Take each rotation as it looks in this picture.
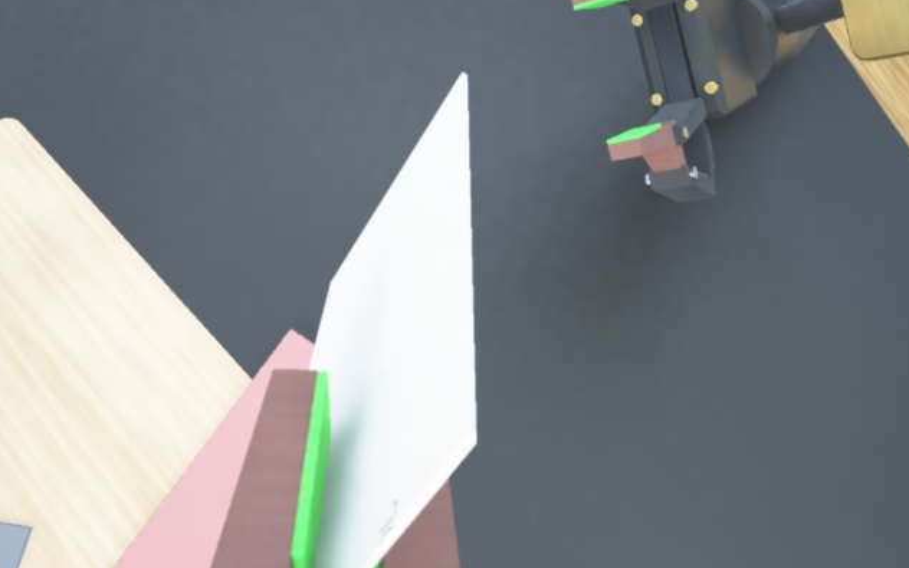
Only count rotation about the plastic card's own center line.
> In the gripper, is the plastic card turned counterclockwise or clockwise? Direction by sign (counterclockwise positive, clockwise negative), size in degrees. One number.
-28
